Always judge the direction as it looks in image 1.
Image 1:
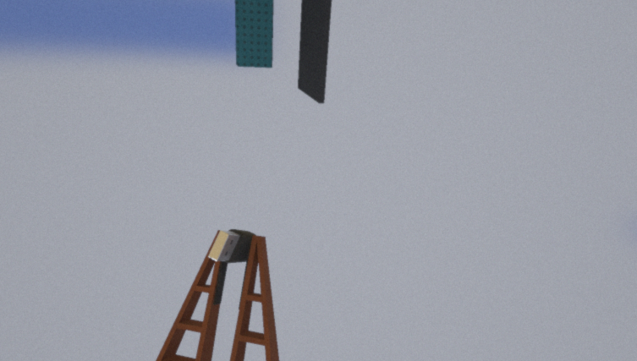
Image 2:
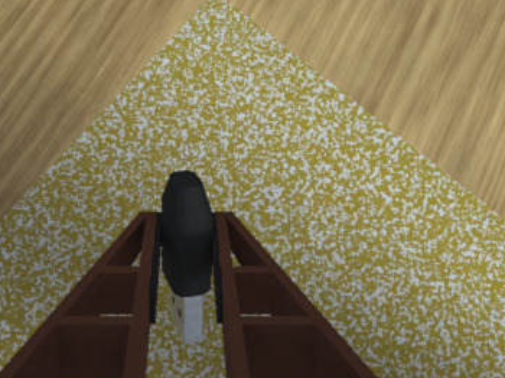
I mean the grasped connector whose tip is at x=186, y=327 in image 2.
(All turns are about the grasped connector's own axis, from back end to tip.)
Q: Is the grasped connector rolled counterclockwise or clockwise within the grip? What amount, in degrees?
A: Clockwise, 16°
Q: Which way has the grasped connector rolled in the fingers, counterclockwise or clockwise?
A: Clockwise
